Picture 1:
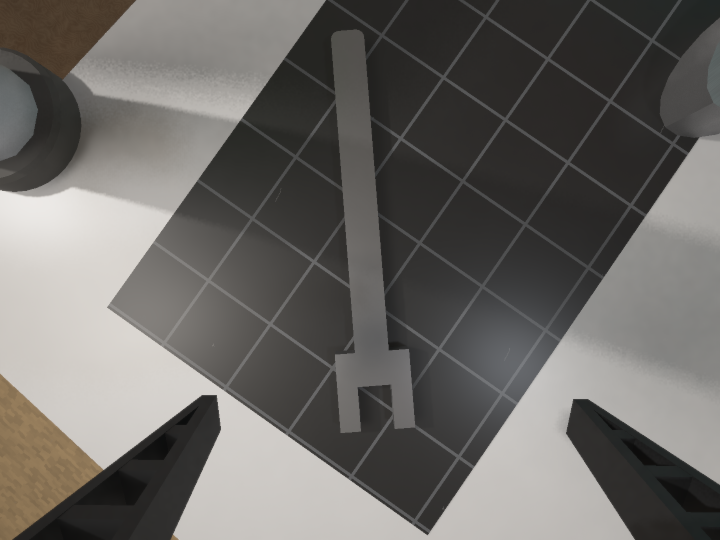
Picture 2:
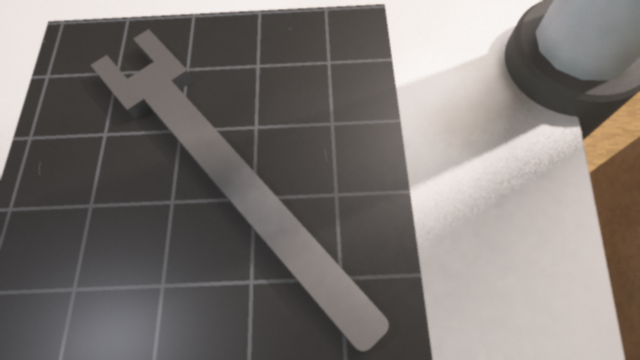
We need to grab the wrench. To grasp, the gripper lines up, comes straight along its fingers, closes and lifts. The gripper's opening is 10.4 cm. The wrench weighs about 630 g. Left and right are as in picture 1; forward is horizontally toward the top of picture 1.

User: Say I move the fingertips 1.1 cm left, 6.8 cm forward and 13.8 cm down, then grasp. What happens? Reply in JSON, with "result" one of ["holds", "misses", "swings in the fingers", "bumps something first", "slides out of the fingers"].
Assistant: {"result": "holds"}

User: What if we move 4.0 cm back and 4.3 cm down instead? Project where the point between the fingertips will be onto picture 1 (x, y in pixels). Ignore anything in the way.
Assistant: (385, 479)

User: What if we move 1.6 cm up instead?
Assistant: (399, 436)
